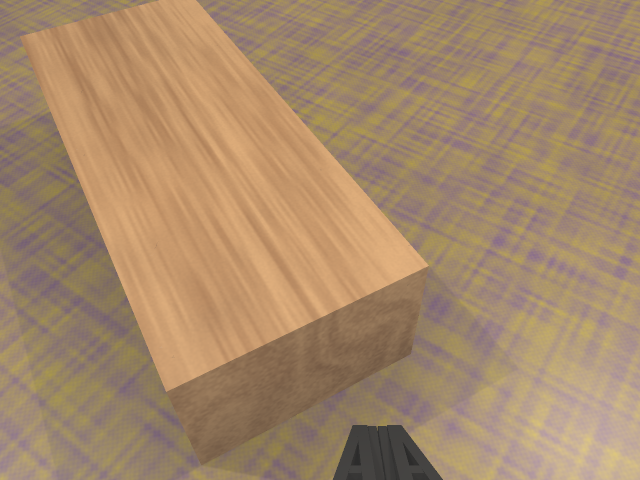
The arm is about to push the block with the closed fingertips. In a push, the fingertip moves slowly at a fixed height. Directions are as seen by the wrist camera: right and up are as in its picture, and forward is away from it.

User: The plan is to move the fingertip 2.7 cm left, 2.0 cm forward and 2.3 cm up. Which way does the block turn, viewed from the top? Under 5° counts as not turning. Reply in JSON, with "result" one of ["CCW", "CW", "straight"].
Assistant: {"result": "straight"}

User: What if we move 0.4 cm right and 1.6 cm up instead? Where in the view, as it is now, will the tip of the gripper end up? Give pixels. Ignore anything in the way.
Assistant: [396, 361]

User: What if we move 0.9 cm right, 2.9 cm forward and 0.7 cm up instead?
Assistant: [398, 374]
